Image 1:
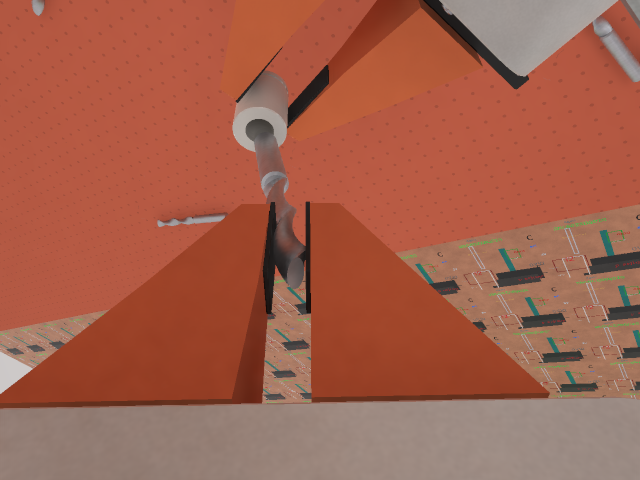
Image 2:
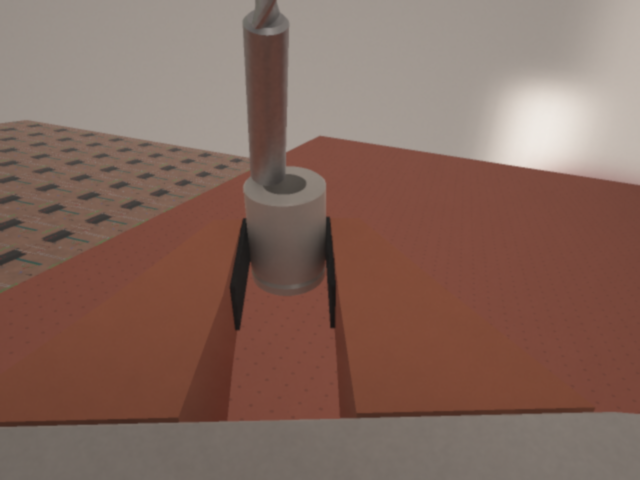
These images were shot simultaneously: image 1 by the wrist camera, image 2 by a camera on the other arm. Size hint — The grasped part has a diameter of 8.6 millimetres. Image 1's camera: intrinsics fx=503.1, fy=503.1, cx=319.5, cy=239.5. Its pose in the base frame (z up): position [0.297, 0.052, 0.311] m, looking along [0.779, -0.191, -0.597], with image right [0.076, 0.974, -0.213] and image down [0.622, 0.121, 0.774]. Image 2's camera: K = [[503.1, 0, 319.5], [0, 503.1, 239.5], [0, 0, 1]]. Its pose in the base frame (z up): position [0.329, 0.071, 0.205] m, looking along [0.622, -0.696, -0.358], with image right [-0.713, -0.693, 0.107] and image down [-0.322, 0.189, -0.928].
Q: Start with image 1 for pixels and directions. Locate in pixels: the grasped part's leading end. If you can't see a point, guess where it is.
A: (265, 142)
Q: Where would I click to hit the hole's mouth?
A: (259, 131)
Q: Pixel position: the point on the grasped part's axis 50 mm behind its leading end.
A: (278, 198)
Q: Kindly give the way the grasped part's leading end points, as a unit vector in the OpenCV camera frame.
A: [-0.17, -0.49, 0.85]
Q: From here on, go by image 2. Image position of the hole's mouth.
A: (284, 183)
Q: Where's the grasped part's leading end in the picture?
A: (268, 175)
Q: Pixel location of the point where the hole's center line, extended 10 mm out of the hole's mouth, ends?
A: (282, 145)
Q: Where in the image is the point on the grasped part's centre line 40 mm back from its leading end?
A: (265, 20)
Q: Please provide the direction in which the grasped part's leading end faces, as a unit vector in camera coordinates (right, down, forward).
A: [-0.07, 0.61, 0.79]
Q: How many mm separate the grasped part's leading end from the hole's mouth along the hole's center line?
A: 1.2 mm
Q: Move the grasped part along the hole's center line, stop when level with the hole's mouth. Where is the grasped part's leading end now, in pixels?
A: (268, 180)
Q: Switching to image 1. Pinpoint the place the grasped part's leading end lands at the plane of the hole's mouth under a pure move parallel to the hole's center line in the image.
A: (265, 140)
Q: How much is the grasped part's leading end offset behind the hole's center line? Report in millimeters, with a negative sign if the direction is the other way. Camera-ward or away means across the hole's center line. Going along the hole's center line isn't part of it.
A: 3.8
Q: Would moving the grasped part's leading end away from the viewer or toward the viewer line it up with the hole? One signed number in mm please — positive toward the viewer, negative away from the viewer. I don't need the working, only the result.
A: 3.8
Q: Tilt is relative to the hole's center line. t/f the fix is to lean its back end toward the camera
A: false
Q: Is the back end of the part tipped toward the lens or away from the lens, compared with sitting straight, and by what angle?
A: Toward the lens, 18°
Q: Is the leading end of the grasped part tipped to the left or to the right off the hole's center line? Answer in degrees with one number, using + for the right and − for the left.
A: -6
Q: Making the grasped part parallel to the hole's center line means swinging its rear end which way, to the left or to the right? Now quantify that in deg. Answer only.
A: left, 6°
